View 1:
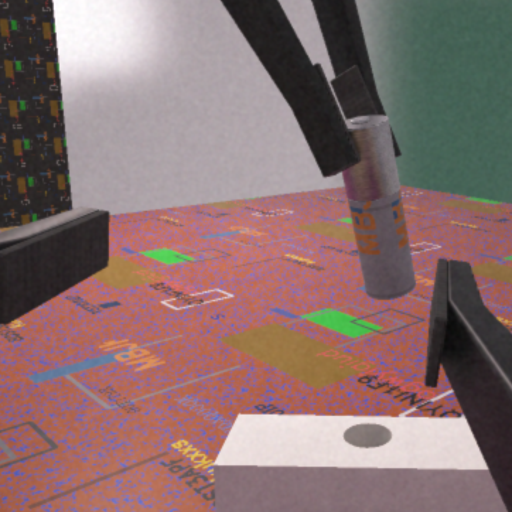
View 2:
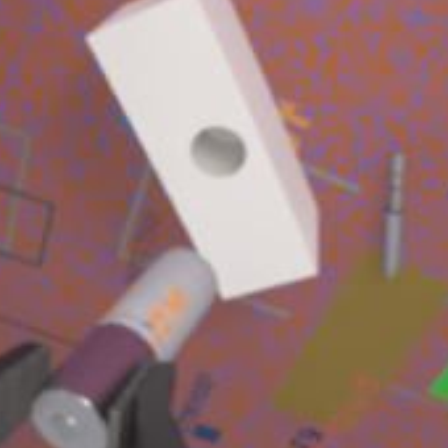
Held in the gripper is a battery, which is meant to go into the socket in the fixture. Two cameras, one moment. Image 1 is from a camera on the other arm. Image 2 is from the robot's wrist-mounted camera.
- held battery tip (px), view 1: (391, 288)
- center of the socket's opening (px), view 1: (367, 435)
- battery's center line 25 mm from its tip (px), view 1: (380, 232)
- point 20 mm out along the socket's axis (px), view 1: (368, 393)
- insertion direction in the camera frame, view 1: [-0.03, 0.97, 0.23]
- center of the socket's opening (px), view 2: (218, 152)
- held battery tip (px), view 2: (186, 278)
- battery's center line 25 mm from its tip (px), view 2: (151, 321)
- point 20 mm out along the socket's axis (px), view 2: (211, 175)
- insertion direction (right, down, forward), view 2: [0.11, -0.67, 0.73]
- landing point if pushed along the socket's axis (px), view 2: (215, 176)
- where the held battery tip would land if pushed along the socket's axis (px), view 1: (388, 441)

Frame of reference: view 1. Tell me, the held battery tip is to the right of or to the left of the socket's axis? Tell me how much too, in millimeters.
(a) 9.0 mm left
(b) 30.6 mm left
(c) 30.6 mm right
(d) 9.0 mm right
d

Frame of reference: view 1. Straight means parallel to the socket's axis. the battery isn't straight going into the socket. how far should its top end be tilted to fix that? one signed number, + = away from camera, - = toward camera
+10°

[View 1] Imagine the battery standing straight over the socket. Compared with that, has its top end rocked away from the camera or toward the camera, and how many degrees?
Toward the camera, 10 degrees.

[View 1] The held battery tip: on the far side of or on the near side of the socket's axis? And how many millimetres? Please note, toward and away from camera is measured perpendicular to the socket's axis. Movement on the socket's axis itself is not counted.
5.3 mm to the near side

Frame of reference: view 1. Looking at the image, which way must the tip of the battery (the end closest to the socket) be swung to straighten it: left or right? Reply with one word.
left

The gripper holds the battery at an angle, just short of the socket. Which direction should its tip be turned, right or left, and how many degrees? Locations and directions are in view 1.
Left, 10 degrees

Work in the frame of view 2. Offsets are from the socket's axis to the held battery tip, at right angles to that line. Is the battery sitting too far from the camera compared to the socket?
Yes
